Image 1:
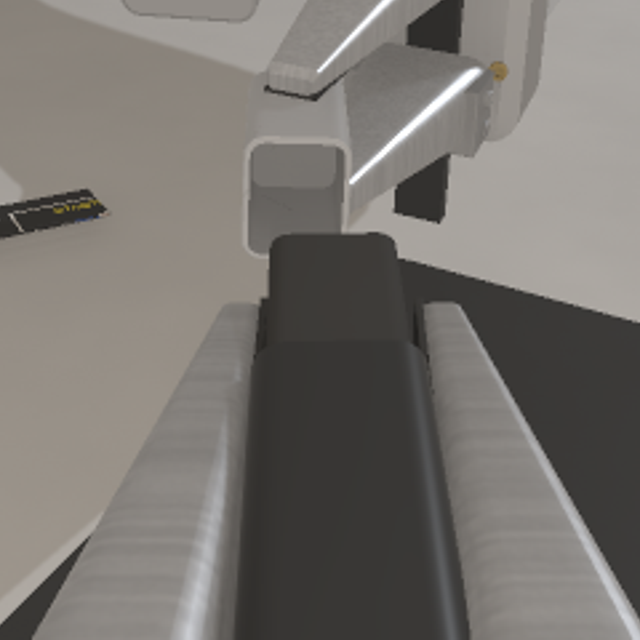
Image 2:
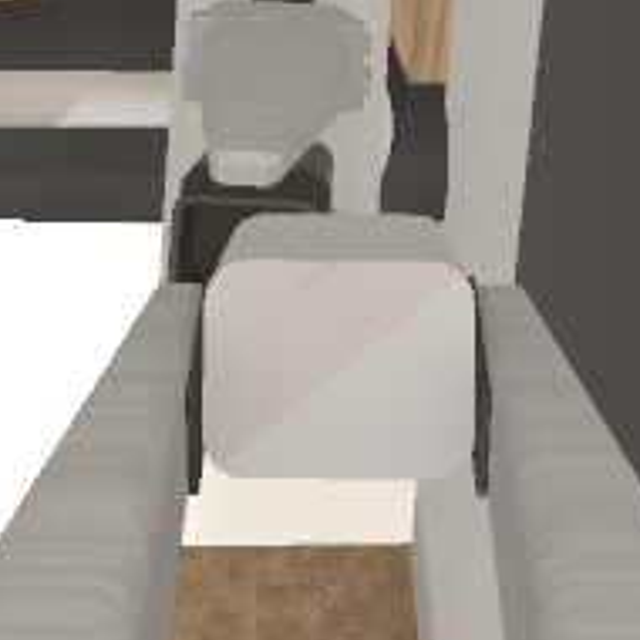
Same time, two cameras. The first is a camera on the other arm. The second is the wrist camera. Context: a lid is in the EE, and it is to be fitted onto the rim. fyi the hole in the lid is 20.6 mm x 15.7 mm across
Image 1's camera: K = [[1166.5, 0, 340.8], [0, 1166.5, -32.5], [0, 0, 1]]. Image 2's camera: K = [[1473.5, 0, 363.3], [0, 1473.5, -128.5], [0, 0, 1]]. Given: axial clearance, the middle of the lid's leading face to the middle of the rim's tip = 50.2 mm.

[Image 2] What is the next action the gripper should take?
Twist the lid 3° clockwise, as seen from its tail end. Shift the lid 13.3 mm to the left and 4.0 mm toward the bottom of the picture. Then slide it straight on.
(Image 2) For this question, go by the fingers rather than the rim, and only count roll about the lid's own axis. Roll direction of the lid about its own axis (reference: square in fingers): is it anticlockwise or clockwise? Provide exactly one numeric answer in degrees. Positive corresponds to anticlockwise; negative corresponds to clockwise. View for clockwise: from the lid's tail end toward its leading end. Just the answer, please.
0
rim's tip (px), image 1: [333, 306]
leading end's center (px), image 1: [296, 200]
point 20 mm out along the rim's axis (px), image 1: [329, 222]
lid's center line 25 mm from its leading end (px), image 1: [294, 134]
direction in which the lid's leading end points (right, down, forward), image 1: [0.05, 0.30, -0.95]
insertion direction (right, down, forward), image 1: [0.03, 0.30, -0.95]
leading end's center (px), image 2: [339, 302]
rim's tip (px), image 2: [242, 254]
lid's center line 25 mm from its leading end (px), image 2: [339, 360]
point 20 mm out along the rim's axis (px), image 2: [231, 284]
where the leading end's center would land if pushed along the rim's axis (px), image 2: [340, 224]
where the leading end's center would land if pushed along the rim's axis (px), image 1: [294, 397]
